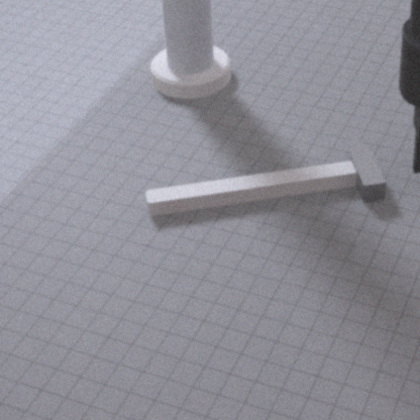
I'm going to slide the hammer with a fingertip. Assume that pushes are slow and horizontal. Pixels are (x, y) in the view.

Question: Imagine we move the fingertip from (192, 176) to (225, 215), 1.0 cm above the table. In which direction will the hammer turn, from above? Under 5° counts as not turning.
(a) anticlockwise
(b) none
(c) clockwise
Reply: a
